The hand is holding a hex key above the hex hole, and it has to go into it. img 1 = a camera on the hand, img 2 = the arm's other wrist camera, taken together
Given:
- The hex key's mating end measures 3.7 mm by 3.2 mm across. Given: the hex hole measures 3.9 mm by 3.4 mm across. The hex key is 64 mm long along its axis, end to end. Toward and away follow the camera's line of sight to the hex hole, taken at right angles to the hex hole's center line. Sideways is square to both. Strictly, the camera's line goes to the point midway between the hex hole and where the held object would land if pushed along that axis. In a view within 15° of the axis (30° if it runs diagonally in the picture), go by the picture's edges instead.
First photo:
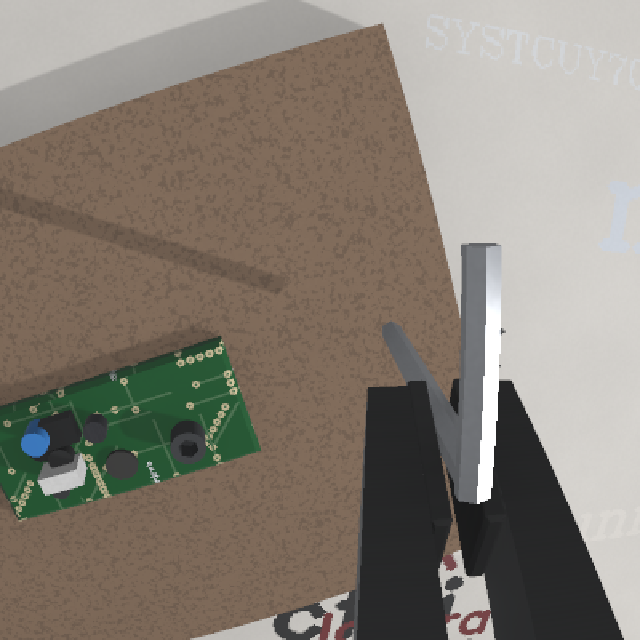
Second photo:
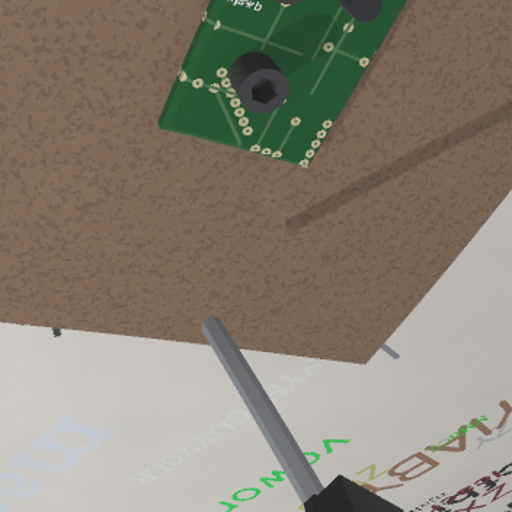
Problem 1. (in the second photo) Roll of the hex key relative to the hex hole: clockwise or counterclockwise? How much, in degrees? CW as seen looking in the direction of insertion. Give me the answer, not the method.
clockwise, 15°
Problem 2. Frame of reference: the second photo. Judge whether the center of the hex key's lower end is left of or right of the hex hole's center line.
left
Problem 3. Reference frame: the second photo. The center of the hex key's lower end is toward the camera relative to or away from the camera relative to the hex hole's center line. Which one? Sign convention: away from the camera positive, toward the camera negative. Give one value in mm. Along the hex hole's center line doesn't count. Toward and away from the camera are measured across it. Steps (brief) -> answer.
The second photo: tip at x=209, y=323, hex hole at x=264, y=91
The first photo: tip at x=390, y=330, hex hole at x=188, y=448
Let g be the gap along the axis, d the offset away from the second photo's camera, and s the offset to the right in the second photo
s ≈ -20.4 mm
In the second photo it looks 27.6 mm out along the axis: 0.54 g + 0.82 d + 0.19 s = 27.6
In the first photo it looks -18.4 mm out along the axis: 0.47 g - 0.75 d - 0.45 s = -18.4
Solving: g = 1.3 mm, d = 37.6 mm
Answer: 37.6
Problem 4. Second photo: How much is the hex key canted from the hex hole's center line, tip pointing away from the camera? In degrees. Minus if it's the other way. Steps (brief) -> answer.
If it were straight, the hex key would be seen about 50° from end-on
It's seen about 49° from end-on
Its tail end leans 50 - 49 = 1° toward the camera, so its tip points away from the camera
Answer: 1
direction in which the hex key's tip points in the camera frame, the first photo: [0.08, -0.12, 0.99]
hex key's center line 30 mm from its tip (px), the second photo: x=292, y=460
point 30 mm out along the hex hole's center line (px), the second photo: x=357, y=242
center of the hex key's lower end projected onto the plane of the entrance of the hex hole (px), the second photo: x=208, y=317
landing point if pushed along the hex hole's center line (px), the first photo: x=388, y=328
